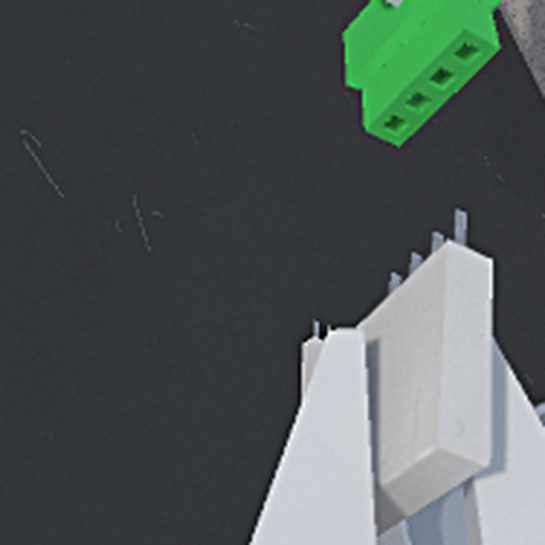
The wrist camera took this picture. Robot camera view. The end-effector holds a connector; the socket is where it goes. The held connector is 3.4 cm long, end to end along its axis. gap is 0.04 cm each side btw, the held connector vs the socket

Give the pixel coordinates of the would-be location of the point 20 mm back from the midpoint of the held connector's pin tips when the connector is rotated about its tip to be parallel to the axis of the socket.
(441, 382)

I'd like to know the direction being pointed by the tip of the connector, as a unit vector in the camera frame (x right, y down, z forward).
[0.15, -0.70, 0.70]

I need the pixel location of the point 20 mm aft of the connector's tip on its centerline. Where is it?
(414, 378)

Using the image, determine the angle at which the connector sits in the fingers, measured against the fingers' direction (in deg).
9

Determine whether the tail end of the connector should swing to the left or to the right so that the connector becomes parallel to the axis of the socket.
Right

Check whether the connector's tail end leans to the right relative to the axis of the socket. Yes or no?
No

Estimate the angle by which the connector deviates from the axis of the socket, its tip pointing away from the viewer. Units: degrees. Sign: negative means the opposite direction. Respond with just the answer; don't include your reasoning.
3

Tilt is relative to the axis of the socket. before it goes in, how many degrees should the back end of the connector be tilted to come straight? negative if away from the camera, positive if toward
-3°

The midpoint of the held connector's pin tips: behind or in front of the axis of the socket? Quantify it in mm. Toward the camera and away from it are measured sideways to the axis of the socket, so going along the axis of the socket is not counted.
9.2 mm behind

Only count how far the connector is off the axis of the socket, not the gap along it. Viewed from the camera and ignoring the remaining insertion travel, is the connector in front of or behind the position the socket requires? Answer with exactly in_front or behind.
behind

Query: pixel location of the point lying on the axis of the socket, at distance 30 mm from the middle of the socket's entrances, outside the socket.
(456, 266)

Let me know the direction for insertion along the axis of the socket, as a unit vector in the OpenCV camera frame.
[0.00, -0.73, 0.69]

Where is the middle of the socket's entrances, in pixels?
(429, 91)

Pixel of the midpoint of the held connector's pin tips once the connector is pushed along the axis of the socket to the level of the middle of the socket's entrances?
(411, 142)

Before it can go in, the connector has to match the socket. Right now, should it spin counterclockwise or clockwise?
clockwise

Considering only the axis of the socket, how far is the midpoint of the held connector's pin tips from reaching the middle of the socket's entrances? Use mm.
19.2 mm

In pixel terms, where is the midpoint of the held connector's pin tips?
(424, 247)

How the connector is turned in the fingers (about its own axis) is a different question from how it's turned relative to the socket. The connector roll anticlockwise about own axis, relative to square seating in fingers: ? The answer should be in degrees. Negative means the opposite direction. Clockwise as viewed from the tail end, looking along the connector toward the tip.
-29

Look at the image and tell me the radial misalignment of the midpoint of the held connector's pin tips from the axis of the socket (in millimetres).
9.8
